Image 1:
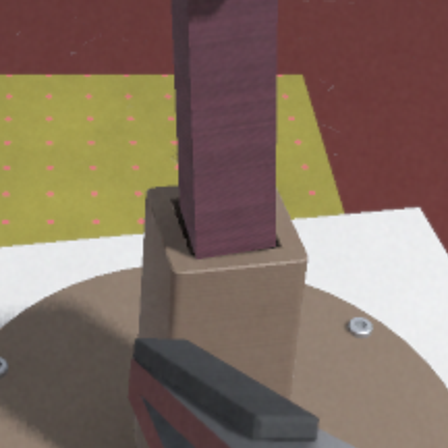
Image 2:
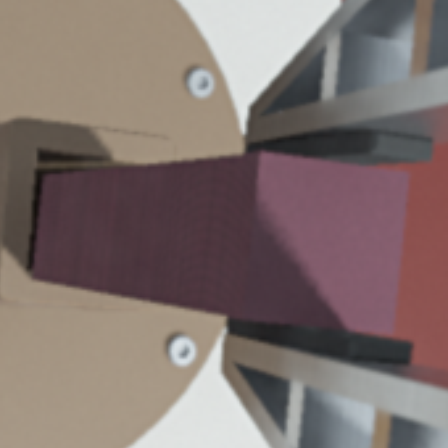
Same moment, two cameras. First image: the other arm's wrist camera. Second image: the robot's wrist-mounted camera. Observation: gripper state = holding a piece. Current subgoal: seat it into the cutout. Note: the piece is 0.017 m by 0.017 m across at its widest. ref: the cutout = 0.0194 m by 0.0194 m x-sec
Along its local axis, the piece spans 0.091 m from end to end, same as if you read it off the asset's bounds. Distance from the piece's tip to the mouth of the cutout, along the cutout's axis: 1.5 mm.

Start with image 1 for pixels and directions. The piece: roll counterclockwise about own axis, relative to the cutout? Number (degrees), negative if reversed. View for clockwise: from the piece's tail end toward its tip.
-1
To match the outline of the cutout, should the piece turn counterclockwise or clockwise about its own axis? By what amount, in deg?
counterclockwise, 1 degree
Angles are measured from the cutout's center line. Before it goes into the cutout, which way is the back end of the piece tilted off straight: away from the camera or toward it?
The back end is tilted 5° toward the camera.
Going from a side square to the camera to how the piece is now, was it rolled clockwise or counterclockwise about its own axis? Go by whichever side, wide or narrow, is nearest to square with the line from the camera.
counterclockwise
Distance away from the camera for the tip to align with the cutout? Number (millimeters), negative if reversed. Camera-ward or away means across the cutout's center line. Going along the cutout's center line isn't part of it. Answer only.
3.1
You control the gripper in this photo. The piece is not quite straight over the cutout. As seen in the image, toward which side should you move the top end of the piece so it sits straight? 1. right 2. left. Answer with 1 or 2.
1
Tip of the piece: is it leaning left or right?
Right.
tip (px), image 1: (226, 225)
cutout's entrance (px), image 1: (225, 222)
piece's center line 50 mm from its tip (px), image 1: (223, 36)
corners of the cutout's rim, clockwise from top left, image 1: (171, 199), (256, 191), (280, 246), (191, 255)
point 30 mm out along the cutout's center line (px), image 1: (235, 107)
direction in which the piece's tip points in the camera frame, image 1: [0.06, 0.83, 0.55]
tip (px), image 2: (88, 233)
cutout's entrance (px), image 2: (89, 215)
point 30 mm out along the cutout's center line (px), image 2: (166, 206)
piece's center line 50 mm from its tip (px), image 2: (192, 238)
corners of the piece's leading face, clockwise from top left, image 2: (43, 175), (143, 187), (132, 290), (31, 280)
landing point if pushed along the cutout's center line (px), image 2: (84, 233)
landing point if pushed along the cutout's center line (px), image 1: (226, 231)
